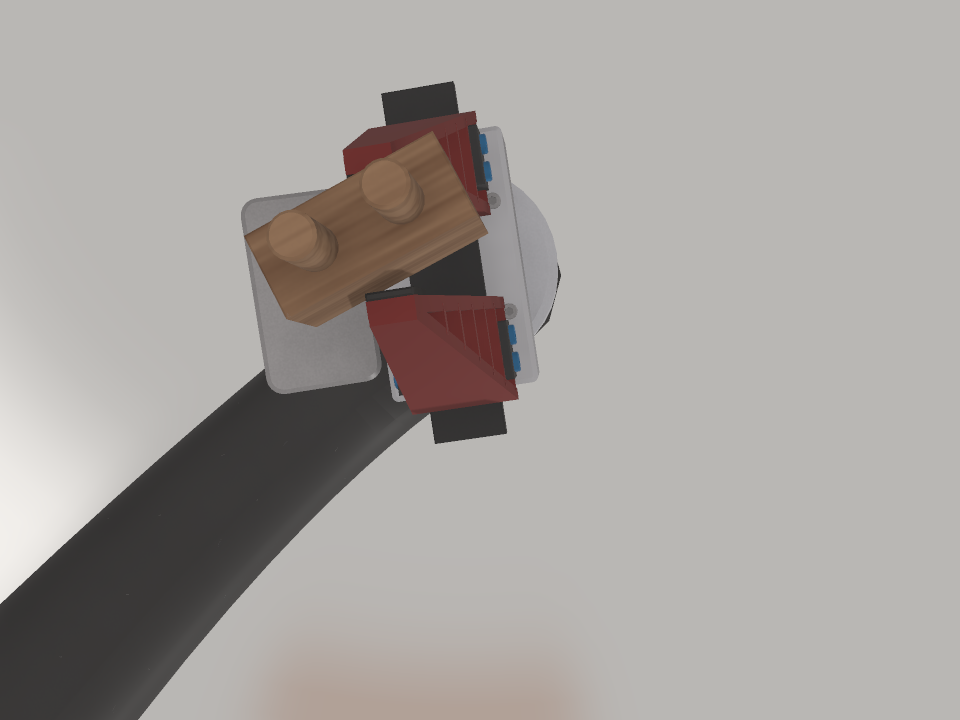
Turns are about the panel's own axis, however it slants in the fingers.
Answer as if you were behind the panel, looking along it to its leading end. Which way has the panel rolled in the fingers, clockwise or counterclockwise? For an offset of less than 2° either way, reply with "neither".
clockwise
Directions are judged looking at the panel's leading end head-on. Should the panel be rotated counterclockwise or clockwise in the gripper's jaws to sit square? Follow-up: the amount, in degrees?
clockwise, 20°
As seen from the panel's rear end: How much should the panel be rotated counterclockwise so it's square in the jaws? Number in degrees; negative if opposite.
20
